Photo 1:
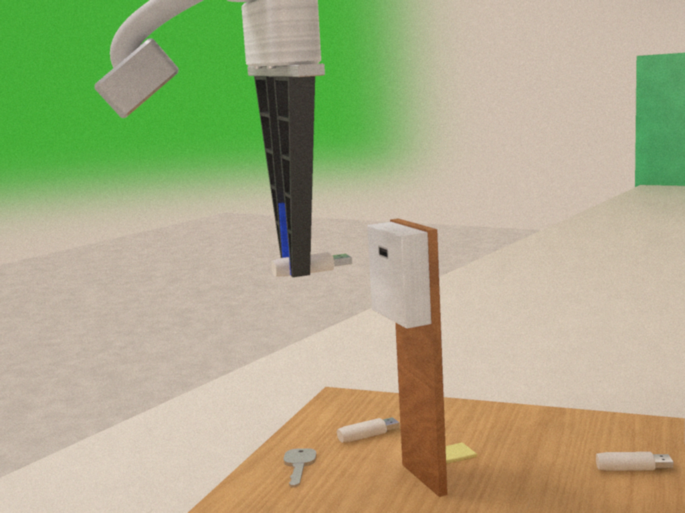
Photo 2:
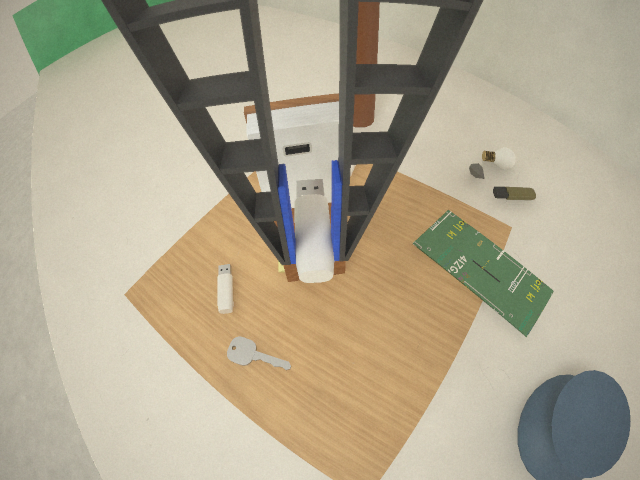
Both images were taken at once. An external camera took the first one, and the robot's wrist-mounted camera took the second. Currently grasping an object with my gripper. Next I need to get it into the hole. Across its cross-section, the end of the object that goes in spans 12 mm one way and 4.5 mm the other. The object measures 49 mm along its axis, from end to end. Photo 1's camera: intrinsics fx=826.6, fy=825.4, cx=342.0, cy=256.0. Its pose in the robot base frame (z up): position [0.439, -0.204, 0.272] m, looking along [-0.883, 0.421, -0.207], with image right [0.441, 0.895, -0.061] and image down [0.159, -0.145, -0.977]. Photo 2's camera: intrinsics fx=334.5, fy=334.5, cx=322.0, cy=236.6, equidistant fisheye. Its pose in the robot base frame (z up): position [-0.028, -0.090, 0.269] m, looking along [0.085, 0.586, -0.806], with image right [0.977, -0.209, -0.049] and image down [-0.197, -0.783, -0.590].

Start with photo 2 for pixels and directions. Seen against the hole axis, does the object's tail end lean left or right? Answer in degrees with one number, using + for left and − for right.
5
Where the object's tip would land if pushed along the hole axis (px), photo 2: (303, 148)
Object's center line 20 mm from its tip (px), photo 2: (311, 216)
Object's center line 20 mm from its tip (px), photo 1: (318, 262)
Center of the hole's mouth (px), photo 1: (383, 252)

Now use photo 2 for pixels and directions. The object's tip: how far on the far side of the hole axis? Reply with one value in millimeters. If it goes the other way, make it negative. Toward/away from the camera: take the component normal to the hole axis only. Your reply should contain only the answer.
0

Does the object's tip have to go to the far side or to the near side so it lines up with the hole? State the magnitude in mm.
0 mm
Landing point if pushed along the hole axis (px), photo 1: (385, 253)
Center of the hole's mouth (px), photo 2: (297, 149)
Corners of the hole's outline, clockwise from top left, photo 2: (284, 147), (309, 143), (310, 151), (285, 155)
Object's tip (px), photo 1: (349, 258)
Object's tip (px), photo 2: (309, 182)

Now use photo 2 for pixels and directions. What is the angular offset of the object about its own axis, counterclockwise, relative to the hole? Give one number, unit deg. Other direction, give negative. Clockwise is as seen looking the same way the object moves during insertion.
-2
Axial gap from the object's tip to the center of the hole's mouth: 25 mm
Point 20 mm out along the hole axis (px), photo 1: (354, 256)

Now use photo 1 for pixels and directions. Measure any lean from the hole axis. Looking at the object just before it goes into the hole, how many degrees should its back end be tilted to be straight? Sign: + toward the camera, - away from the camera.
+5°

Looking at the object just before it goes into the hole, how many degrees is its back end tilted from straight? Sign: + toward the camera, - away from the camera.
-5°
